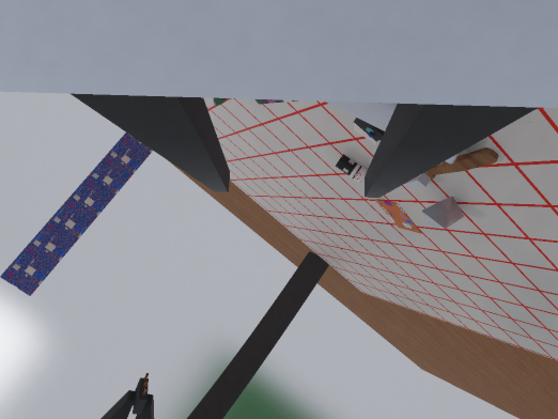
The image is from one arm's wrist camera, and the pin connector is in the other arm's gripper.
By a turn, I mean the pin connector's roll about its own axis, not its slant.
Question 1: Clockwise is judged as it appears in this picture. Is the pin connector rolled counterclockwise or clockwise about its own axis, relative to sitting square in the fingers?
counterclockwise
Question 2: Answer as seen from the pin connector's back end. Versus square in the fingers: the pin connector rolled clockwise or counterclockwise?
clockwise
